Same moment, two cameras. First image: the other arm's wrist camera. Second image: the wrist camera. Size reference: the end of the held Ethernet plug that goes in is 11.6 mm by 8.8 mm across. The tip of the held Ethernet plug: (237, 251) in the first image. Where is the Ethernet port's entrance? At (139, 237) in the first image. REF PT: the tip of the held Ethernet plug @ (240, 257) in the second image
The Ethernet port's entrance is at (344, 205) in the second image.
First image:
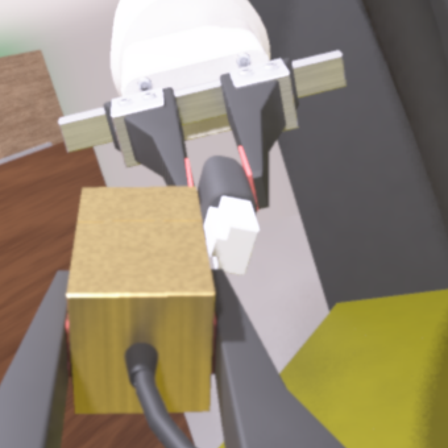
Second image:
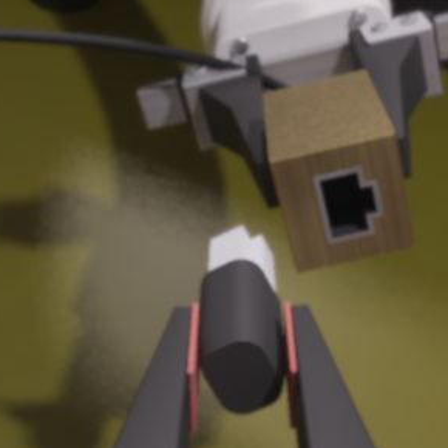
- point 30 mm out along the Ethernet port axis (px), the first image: (139, 181)
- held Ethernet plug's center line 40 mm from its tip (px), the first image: (219, 178)
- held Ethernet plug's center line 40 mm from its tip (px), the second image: (242, 378)
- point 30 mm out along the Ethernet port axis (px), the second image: (365, 282)
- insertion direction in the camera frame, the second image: [-0.04, -0.46, 0.89]
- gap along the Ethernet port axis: 2.0 mm
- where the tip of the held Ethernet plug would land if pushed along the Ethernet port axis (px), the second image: (240, 252)
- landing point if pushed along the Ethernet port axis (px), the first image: (238, 255)
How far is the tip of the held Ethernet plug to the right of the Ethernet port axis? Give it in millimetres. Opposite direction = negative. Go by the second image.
-20.6
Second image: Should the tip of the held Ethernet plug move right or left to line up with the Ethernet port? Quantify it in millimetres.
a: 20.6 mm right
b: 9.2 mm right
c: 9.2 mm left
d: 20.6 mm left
a
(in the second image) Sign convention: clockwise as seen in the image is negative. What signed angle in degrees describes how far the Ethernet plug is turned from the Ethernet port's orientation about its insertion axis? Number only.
13
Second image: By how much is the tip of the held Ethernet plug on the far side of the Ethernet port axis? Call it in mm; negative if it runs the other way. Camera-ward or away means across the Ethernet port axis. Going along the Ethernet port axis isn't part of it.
6.8
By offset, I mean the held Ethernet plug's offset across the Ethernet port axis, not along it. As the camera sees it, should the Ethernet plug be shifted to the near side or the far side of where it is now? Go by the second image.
the near side
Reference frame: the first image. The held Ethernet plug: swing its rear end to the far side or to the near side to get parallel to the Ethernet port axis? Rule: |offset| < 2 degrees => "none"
none
